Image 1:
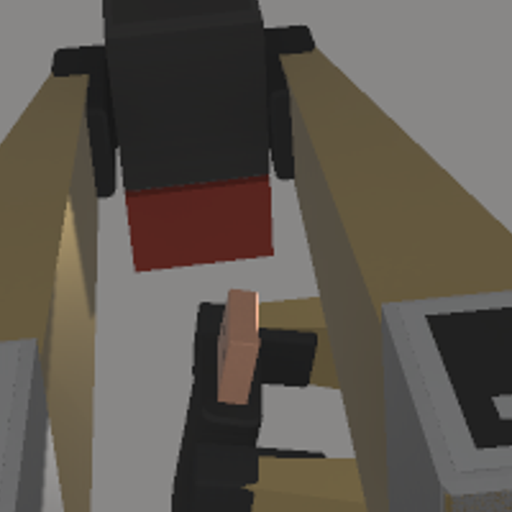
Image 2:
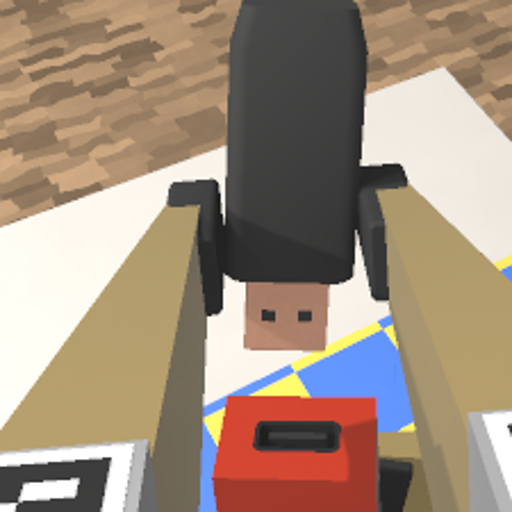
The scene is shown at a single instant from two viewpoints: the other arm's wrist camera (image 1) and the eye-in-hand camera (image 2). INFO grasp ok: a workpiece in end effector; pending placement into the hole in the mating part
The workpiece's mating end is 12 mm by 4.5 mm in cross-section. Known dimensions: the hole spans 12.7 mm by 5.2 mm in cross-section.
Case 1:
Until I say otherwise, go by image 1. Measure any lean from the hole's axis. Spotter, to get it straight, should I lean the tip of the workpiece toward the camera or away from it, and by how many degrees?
Toward the camera, 6°

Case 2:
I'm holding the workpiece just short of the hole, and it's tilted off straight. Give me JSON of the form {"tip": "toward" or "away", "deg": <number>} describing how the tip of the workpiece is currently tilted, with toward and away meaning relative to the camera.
{"tip": "away", "deg": 6}

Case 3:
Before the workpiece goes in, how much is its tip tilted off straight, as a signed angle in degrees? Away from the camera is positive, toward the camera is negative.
+6°

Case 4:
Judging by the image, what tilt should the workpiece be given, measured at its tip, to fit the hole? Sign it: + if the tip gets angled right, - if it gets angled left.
-12°

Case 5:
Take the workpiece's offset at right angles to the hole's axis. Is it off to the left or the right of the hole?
right

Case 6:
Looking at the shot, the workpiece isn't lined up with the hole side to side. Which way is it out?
Right
